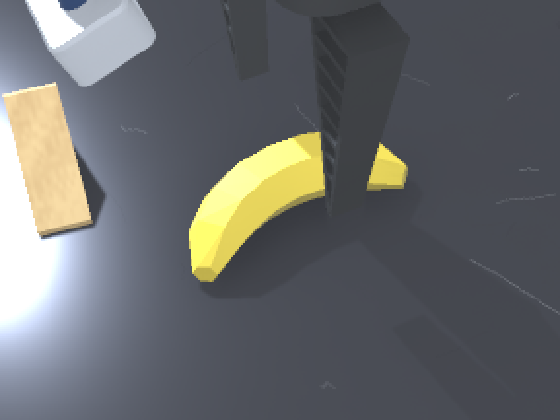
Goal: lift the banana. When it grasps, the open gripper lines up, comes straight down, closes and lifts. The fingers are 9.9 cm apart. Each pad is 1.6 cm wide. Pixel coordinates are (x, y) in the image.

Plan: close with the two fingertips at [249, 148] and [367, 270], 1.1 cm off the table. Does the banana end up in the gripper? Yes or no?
Yes
